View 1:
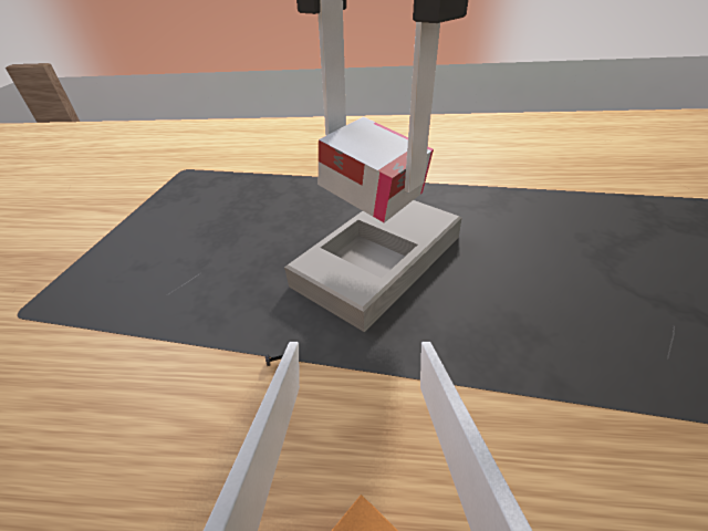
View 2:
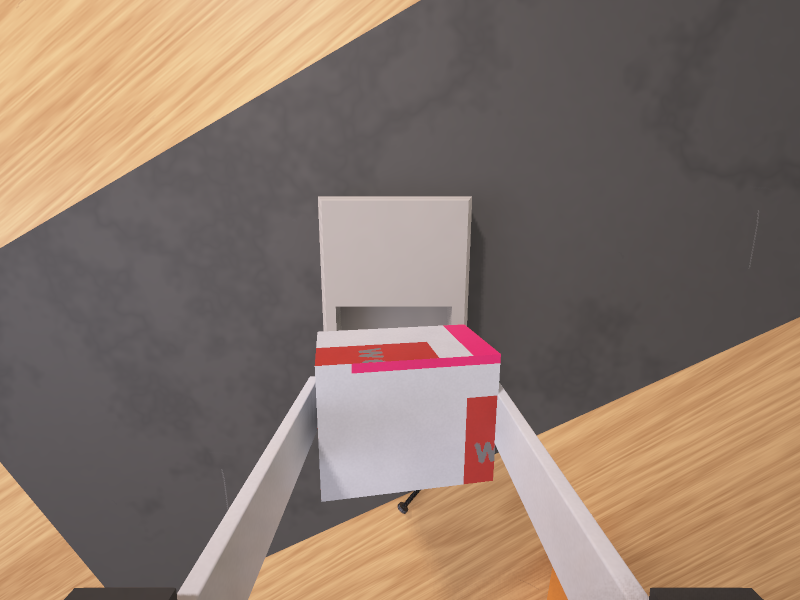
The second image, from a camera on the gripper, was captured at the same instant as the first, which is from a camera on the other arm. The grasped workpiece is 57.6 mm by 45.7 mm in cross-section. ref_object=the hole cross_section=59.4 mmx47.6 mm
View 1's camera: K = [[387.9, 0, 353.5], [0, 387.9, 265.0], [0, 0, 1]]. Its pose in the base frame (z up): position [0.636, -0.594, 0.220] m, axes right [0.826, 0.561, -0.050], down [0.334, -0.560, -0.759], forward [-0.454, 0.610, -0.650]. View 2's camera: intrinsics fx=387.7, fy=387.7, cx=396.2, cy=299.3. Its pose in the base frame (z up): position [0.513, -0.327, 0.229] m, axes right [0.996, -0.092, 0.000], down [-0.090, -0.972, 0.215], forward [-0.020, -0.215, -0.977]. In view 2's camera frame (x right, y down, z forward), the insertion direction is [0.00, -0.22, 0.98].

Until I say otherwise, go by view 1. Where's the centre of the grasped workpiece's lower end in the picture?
(370, 188)
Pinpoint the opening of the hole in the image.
(368, 246)
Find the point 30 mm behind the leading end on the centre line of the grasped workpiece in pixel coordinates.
(375, 150)
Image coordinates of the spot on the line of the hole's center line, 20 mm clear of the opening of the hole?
(368, 224)
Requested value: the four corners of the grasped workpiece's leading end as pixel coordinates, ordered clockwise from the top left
(317, 184), (359, 159), (422, 192), (384, 223)
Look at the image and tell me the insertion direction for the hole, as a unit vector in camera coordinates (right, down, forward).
[0.05, 0.76, 0.65]
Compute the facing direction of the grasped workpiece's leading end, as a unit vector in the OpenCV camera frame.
[-0.08, 0.68, 0.73]
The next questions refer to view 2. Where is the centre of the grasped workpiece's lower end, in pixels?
(393, 382)
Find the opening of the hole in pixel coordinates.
(393, 350)
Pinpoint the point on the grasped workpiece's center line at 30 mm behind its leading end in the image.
(408, 421)
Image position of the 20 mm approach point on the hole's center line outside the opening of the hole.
(393, 365)
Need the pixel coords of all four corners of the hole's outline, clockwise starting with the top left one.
(335, 306), (452, 306), (449, 392), (338, 392)
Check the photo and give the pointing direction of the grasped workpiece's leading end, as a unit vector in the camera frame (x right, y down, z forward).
[-0.17, -0.22, 0.96]
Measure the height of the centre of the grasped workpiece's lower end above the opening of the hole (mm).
48 mm
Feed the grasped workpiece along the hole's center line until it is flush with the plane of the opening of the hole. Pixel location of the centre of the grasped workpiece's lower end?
(394, 343)
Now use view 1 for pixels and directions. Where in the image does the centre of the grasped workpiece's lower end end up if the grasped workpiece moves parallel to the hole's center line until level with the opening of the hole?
(371, 243)
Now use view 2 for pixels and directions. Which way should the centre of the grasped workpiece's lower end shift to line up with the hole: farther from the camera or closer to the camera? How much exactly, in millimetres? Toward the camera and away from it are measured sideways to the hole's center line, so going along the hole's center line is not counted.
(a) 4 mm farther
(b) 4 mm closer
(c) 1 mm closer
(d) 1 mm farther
a
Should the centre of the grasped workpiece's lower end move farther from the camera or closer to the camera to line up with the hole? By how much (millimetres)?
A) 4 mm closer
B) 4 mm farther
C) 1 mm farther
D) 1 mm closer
B
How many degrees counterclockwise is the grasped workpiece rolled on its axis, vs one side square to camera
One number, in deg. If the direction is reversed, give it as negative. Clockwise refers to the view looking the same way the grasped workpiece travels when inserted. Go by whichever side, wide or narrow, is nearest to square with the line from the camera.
-19.5
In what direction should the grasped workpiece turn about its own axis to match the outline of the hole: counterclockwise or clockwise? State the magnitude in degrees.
0.0°
